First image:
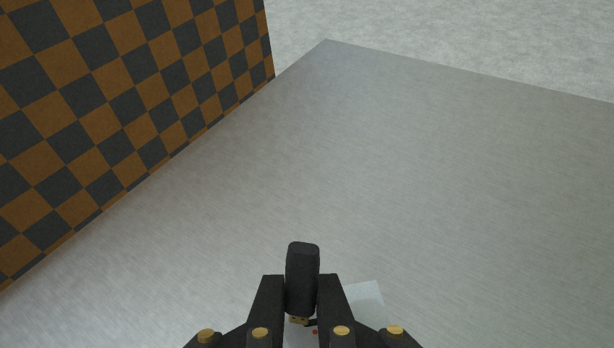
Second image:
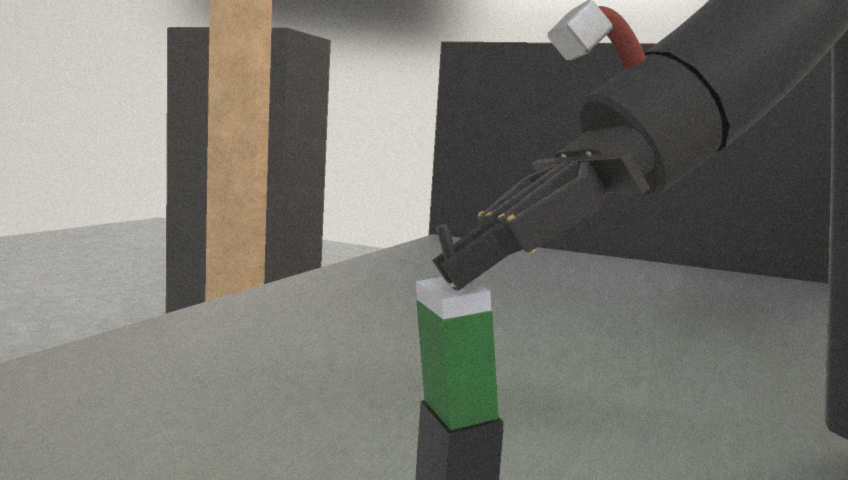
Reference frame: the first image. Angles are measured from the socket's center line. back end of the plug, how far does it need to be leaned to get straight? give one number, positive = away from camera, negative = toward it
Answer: -8°

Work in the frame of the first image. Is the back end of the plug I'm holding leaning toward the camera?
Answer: No.

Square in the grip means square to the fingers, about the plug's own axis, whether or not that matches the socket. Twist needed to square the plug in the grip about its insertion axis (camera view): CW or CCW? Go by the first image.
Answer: CCW

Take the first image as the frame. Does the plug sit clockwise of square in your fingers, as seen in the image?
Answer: Yes

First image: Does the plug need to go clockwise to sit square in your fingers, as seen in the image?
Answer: No

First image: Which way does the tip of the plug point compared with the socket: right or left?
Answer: Left

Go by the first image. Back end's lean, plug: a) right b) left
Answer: a

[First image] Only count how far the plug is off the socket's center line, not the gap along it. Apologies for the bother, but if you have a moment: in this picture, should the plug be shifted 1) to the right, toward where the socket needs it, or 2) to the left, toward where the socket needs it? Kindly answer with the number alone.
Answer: 1

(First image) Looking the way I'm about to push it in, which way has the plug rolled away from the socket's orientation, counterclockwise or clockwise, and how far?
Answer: Clockwise, 16°.

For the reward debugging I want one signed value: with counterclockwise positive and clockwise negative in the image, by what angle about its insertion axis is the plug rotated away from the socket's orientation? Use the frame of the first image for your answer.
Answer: -16°
